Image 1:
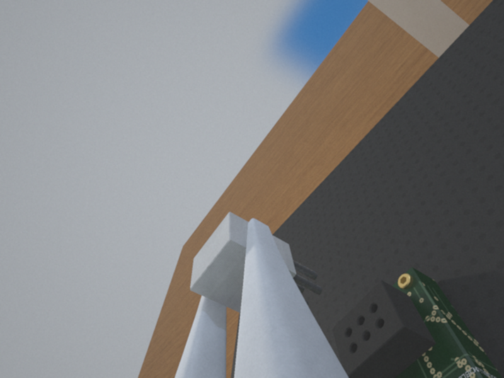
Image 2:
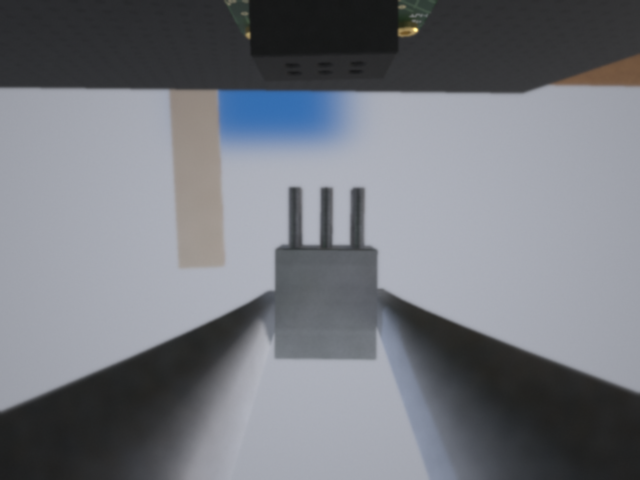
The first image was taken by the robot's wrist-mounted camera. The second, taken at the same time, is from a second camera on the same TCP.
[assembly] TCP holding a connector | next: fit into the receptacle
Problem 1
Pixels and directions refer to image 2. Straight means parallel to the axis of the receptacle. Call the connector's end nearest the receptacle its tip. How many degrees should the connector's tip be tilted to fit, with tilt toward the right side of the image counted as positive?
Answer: -2°

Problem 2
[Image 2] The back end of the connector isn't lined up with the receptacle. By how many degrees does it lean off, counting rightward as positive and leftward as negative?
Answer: -2°

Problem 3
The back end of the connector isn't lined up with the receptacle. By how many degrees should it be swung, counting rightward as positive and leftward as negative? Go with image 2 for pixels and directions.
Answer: +2°

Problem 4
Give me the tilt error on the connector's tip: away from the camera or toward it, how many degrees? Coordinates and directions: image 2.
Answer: Away from the camera, 3°

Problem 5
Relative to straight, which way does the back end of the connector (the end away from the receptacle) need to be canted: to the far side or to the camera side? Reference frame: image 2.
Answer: Far side
